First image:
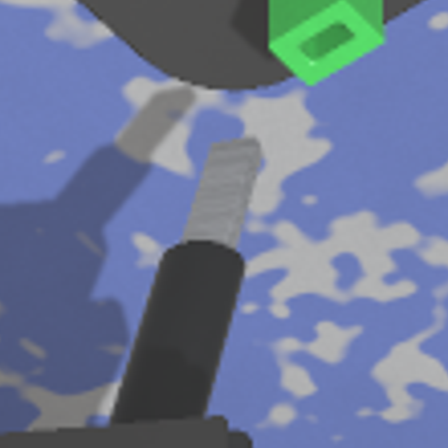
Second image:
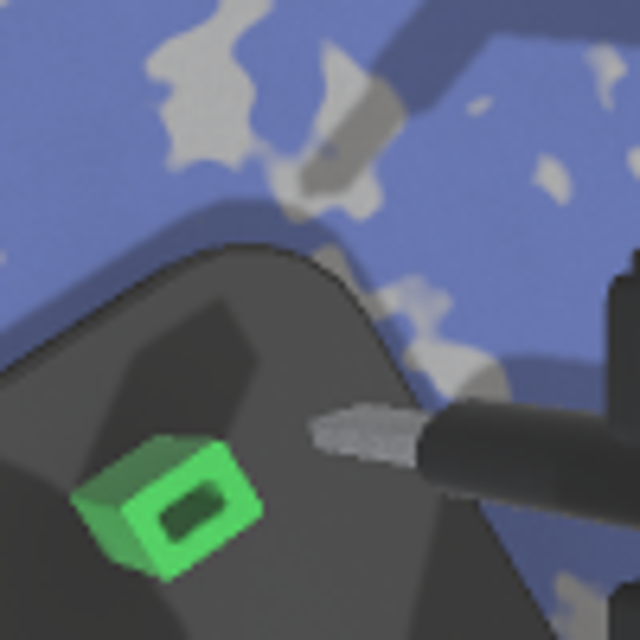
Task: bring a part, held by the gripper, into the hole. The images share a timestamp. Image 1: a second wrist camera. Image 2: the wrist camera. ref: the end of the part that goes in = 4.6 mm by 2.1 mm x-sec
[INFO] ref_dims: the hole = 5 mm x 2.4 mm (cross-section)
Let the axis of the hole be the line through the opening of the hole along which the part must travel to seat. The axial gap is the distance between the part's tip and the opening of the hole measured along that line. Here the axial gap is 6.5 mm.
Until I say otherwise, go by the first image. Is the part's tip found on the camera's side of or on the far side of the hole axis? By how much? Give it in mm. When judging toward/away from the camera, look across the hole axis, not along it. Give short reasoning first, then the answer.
The first image: tip at (237, 147), hole at (326, 43)
The second image: tip at (339, 426), hole at (193, 509)
Let g be the gap along the axis, d the offset away from the first image's camera, and s the offset to the right in the first image
s ≈ -8.0 mm
In the first image it looks 9.2 mm out along the axis: 0.65 g + 0.76 d + 0.03 s = 9.2
In the second image it looks -7.7 mm across the axis (down is positive): -0.99 d + 0.1 s = -7.7
Solving: g = 6.4 mm, d = 7.0 mm
Final answer: Far side, 7.0 mm

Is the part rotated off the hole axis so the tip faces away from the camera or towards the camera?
Away

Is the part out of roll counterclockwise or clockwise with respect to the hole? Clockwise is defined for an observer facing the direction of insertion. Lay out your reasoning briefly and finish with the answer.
Across its tip, its midline runs from (214, 151) to (261, 143)
Matched to the hole, that would run from (218, 157) to (257, 137)
So it's rolled about 19° clockwise
Final answer: Clockwise

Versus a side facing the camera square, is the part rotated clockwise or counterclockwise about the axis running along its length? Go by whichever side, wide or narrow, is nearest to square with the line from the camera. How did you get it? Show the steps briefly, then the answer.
Across its tip, its midline runs from (214, 151) to (261, 143)
Square to the camera, that would run from (213, 140) to (262, 154)
So it's rolled about 33° counterclockwise
Final answer: Counterclockwise

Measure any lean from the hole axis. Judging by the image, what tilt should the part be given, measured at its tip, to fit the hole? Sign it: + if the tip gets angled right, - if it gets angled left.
-10°
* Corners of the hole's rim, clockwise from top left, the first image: (296, 48), (339, 22), (356, 38), (312, 64)
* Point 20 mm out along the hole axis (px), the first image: (329, 199)
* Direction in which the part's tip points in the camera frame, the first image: [0.16, -0.71, 0.69]
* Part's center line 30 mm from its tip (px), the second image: (608, 468)
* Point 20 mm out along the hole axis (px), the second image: (284, 528)
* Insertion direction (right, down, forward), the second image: [-0.53, 0.01, 0.85]
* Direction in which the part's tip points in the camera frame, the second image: [-0.66, -0.06, 0.75]
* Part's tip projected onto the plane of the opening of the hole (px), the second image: (308, 424)
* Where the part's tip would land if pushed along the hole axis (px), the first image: (238, 99)
